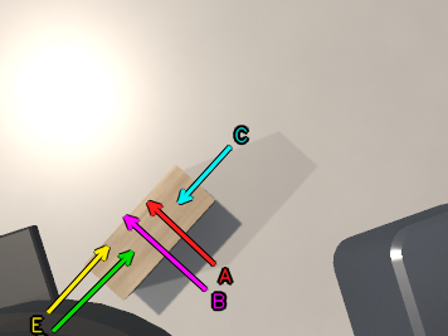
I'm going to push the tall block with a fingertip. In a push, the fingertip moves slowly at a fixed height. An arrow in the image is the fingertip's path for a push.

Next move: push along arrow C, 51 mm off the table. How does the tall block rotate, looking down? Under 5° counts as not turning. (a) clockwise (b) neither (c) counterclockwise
b
